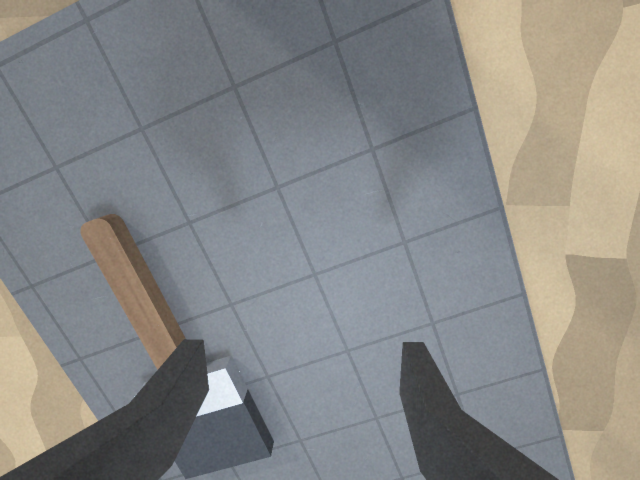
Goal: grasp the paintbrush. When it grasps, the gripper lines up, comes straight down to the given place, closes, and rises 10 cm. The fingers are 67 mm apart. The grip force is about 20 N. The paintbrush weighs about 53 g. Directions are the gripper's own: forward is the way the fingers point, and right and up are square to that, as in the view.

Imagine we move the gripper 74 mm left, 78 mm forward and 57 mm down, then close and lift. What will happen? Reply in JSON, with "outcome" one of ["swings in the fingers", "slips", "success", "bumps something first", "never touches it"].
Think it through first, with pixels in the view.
Open fingertips: [140, 364] and [249, 366]
Their height above the table: 8 mm
Way in: clear.
The fingers overlap it by 5 mm from their tips.
Width at the pads: 49 mm
Once gripped, the pads press on it about 10° from head-on.
Weight: about 53 g
Center of mass: [186, 381], 11 mm horizontally from the middle of where it's gripped
The pads can hold that.
Answer: {"outcome": "success"}

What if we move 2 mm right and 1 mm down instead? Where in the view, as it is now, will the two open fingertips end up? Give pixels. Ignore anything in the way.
[212, 368] and [407, 371]

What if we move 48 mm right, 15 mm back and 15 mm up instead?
[347, 354] and [583, 357]
